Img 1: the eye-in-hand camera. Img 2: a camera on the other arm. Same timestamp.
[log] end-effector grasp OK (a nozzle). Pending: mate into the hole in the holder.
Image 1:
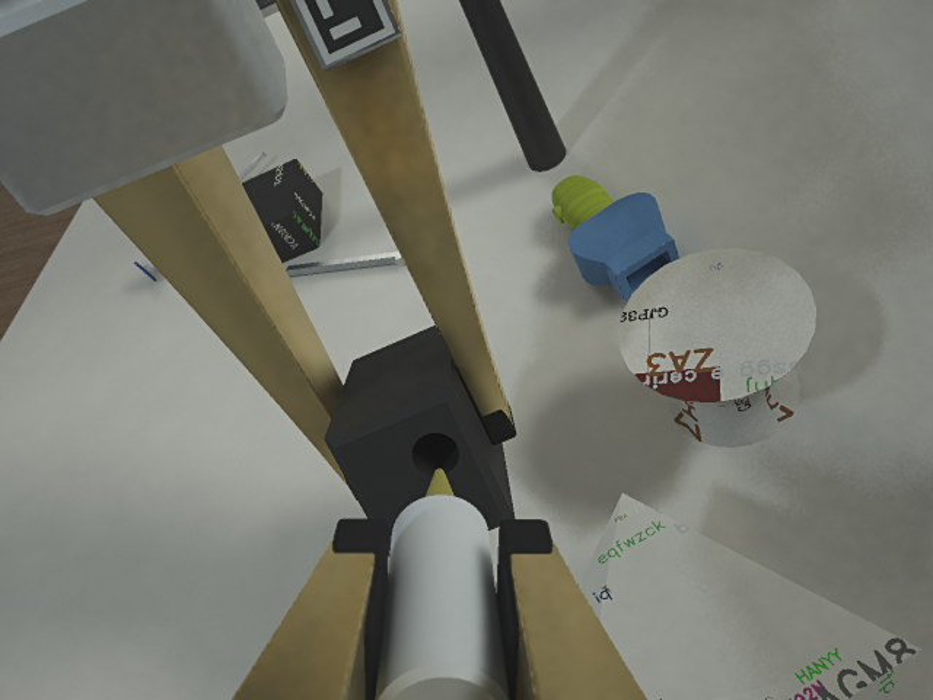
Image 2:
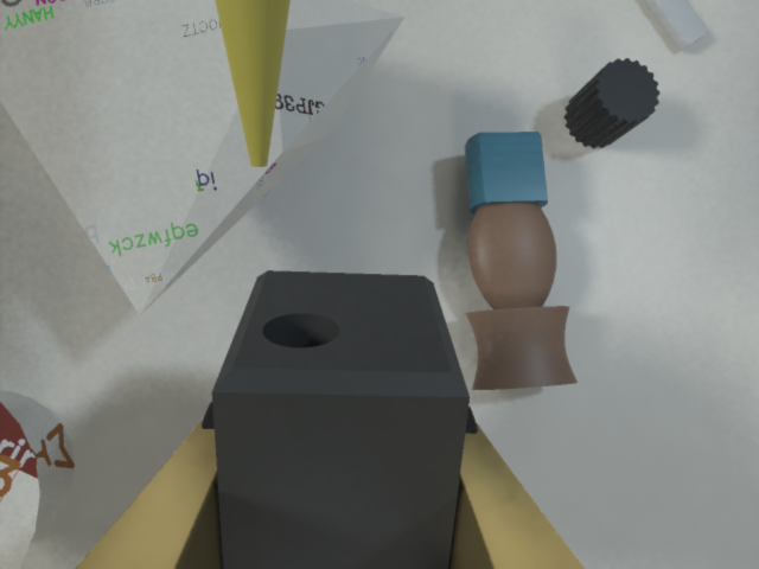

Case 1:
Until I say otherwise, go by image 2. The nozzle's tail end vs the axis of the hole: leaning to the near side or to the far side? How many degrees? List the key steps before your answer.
If it were straight, the nozzle would be seen about 78° from end-on
It's seen about 79° from end-on
Its tail end leans 79 - 78 = 1° to the far side, so its leading end points to the near side
So: 1° to the far side

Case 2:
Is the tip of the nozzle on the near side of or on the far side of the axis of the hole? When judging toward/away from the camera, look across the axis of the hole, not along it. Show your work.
Image 2: leading end at (259, 165), hole at (301, 329)
Image 1: leading end at (439, 473), hole at (435, 454)
Let g be the gap along the axis, d the offset away from image 2's camera, and s the offset to the right in image 2
s ≈ -5.1 mm
In image 2 it looks 19.1 mm out along the axis: 0.89 g + 0.45 d + 0.01 s = 19.1
In image 1 it looks 3.5 mm out along the axis: 0.44 g + 0.76 d + 0.48 s = 3.5
Solving: g = 24.8 mm, d = -6.5 mm
So: near side

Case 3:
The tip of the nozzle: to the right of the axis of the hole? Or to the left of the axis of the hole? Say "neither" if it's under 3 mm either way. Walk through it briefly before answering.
Leading end at (259, 165), hole at (301, 329)
Gap along the axis ≈ 24.7 mm
Pushed straight in, it lands at (264, 352)
Its miss has a component of 37.4 px left
Scale that way ≈ 7.37 px/mm
Offset = 37.4 / 7.37 = 5.1 mm
So: left

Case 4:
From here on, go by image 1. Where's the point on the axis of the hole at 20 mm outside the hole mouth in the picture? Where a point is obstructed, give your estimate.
(434, 497)

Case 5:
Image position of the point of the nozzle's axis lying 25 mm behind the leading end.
(440, 544)

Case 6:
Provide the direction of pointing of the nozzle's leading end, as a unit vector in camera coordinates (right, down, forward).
[-0.05, -0.32, 0.95]

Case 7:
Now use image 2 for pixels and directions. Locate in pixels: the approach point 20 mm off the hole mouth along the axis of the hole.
(301, 192)

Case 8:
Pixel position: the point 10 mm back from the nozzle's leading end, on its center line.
(255, 74)

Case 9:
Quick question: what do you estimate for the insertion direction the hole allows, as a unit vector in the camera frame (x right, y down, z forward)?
[-0.05, 0.92, 0.39]

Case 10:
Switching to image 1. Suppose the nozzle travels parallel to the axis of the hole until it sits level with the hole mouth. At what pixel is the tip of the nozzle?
(440, 422)

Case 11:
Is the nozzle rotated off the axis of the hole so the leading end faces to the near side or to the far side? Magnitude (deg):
0°
